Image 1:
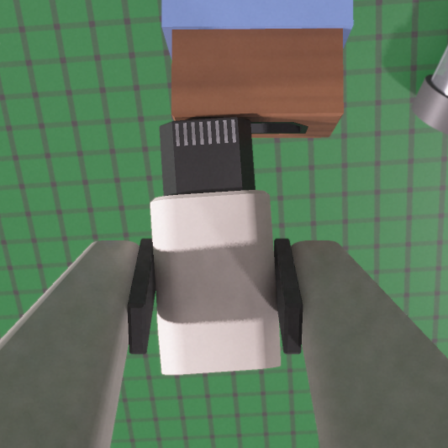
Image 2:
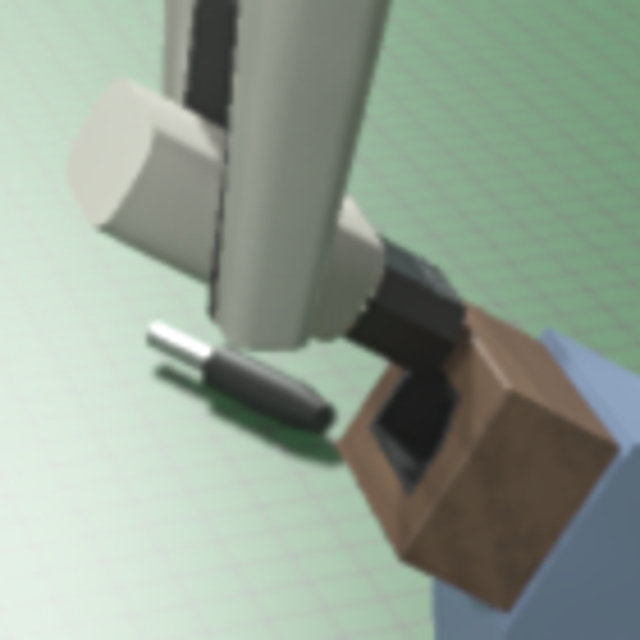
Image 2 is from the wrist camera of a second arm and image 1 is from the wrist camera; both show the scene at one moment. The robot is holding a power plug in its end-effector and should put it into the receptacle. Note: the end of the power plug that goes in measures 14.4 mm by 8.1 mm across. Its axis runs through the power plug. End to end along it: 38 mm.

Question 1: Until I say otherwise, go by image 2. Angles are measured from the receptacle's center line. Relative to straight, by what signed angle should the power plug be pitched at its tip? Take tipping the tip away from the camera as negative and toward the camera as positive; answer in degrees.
+4°
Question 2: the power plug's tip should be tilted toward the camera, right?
yes
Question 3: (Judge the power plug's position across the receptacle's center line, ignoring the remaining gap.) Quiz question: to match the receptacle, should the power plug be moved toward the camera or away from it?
Toward it
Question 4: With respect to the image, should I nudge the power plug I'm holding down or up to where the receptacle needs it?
down
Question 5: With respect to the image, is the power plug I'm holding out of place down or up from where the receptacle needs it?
up
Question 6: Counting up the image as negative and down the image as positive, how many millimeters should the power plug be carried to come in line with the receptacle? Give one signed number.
+9.4 mm
